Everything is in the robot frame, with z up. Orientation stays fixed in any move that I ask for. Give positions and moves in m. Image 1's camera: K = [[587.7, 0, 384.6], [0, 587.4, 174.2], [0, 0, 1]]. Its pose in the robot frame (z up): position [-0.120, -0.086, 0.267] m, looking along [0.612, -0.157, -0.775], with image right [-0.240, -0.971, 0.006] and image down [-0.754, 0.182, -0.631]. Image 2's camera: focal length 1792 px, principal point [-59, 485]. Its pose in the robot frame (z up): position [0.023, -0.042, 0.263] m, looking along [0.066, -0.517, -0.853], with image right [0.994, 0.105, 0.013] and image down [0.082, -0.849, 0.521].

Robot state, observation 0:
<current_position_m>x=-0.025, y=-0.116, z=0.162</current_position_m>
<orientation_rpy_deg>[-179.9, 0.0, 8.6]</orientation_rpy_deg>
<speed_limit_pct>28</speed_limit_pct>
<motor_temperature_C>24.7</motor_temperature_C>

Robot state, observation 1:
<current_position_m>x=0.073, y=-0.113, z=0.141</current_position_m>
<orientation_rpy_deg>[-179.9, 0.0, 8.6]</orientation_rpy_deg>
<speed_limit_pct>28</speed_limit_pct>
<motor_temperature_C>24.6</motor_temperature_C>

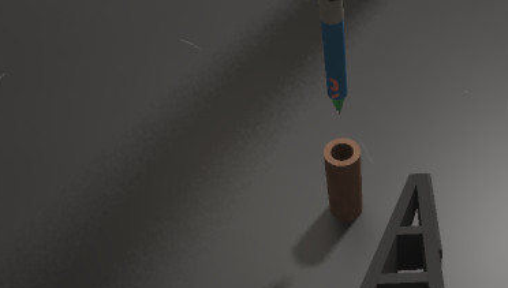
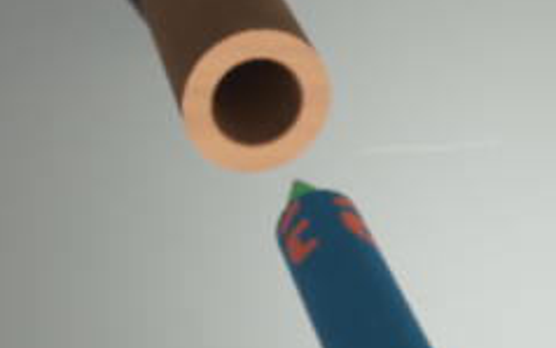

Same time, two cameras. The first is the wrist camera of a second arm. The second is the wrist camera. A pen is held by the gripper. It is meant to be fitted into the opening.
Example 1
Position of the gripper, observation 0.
x=-0.025, y=-0.116, z=0.162

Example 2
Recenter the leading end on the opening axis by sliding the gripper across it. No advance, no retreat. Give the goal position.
x=0.073, y=-0.113, z=0.141

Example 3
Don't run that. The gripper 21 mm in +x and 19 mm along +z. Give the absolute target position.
x=0.094, y=-0.113, z=0.160

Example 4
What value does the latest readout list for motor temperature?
24.6 C
